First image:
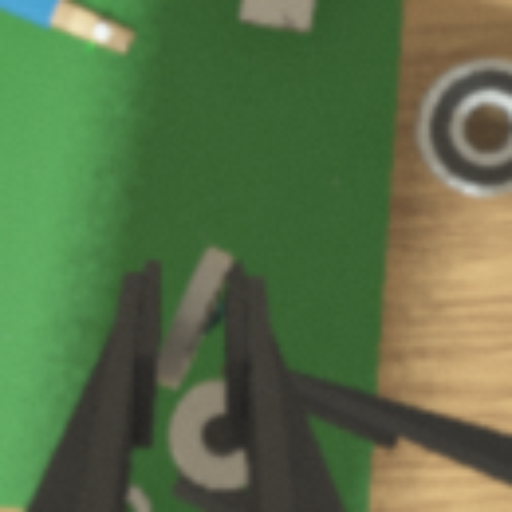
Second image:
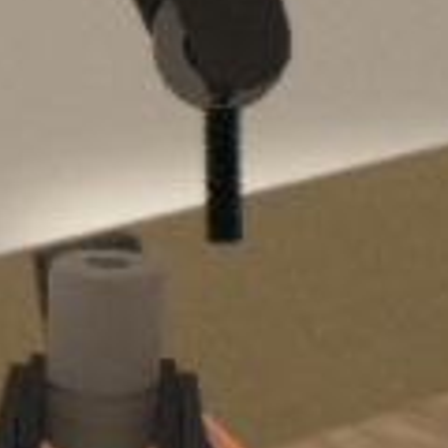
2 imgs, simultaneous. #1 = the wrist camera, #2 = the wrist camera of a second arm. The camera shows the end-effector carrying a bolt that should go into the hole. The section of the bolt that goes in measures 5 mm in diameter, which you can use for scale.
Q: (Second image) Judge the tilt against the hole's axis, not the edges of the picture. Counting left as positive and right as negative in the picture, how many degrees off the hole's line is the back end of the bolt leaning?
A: 5°
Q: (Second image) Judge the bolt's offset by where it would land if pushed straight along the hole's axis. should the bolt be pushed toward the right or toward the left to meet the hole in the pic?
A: toward the left
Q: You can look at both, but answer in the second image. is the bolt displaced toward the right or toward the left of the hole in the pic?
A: toward the right
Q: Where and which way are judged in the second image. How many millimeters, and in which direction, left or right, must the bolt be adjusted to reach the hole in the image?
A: 13.9 mm, left
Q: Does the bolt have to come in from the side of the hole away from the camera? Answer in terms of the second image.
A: Yes
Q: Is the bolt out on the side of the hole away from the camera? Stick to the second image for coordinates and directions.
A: Yes
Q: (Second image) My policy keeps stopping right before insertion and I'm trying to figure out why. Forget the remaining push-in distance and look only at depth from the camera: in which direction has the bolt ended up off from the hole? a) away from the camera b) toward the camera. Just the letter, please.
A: a
